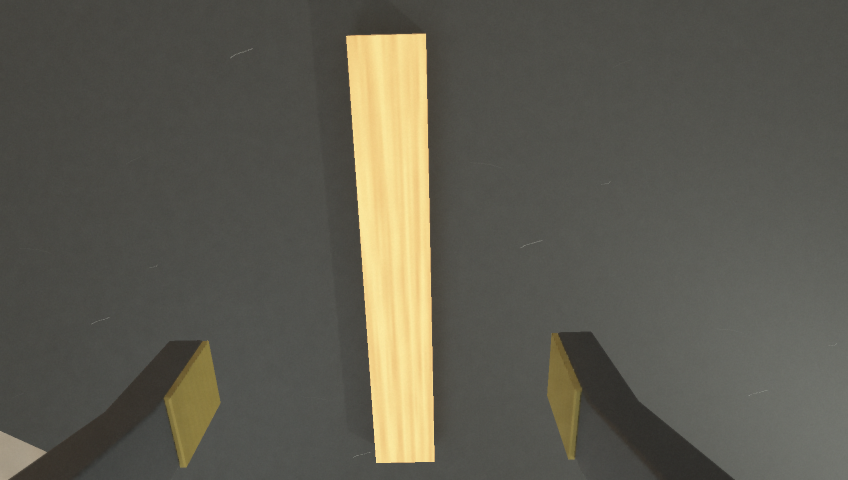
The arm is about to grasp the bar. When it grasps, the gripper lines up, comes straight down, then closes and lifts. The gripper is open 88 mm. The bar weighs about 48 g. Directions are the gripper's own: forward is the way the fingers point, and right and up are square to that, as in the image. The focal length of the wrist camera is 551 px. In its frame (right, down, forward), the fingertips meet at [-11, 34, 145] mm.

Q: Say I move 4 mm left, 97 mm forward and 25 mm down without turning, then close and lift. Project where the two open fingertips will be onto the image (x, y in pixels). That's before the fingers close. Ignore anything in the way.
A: [291, 289] and [489, 284]

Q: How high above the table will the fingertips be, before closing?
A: 20 mm

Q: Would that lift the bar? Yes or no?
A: No
